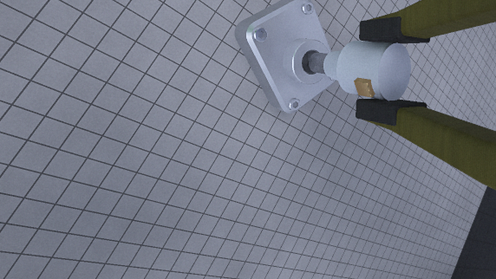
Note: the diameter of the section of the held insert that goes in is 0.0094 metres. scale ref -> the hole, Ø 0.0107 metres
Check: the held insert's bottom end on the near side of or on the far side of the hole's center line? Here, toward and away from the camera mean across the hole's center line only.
far side
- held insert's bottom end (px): (315, 62)
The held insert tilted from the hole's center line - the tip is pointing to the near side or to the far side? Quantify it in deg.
7° to the near side
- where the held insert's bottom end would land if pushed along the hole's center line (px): (314, 62)
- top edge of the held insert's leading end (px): (317, 53)
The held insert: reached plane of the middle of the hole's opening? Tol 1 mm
yes
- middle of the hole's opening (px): (312, 62)
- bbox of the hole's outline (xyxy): [302, 50, 321, 73]
